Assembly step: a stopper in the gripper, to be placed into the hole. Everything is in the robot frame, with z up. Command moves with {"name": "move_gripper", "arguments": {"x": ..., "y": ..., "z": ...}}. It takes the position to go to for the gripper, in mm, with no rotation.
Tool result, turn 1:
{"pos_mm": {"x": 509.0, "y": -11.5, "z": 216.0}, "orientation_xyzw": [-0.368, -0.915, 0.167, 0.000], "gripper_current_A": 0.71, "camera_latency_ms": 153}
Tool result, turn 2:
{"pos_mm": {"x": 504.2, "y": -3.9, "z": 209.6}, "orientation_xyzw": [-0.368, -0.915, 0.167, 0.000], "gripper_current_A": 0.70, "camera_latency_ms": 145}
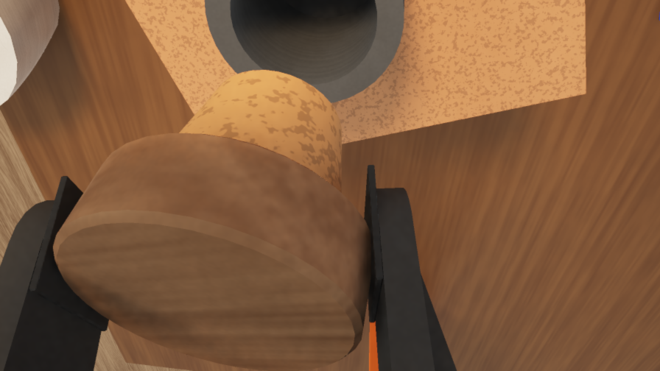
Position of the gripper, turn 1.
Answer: {"x": 509.0, "y": -11.5, "z": 216.0}
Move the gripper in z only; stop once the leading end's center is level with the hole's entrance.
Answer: {"name": "move_gripper", "arguments": {"x": 504.2, "y": -3.9, "z": 182.3}}
